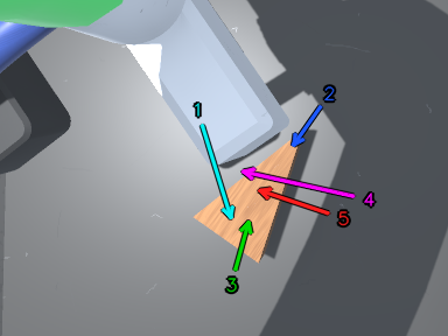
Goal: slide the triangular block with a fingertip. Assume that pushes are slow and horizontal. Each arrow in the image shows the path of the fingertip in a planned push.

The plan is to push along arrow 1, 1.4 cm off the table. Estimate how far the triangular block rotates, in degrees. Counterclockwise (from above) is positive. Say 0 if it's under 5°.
32
